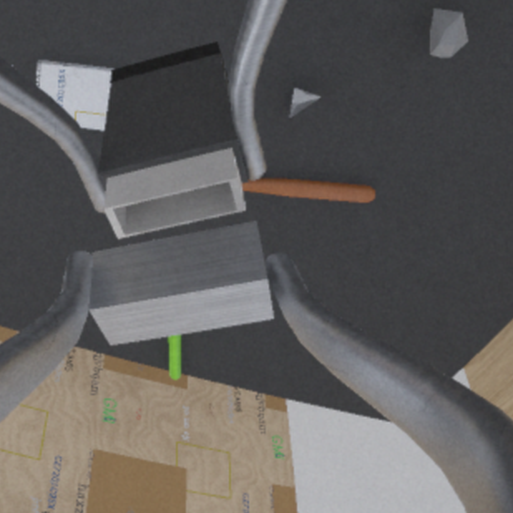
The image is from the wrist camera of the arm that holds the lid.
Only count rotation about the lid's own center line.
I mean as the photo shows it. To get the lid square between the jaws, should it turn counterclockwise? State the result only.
no

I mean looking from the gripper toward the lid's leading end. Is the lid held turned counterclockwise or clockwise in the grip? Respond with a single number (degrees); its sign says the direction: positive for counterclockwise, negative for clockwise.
17

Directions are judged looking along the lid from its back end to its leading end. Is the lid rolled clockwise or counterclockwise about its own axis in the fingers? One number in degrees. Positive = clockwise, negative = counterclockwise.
-17
